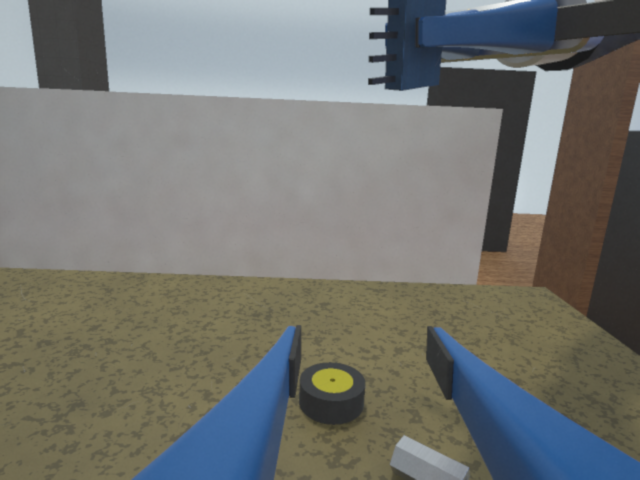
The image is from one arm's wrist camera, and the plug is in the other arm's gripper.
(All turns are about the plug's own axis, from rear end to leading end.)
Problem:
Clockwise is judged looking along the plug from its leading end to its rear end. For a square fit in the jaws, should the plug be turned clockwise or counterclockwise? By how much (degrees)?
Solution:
Counterclockwise, 5 deg
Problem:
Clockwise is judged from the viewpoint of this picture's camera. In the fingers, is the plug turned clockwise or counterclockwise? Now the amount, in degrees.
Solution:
Clockwise, 5 deg
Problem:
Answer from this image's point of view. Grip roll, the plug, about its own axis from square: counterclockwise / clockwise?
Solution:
Clockwise
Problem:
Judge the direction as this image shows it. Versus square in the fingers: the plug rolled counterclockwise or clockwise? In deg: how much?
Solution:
Clockwise, 5 deg
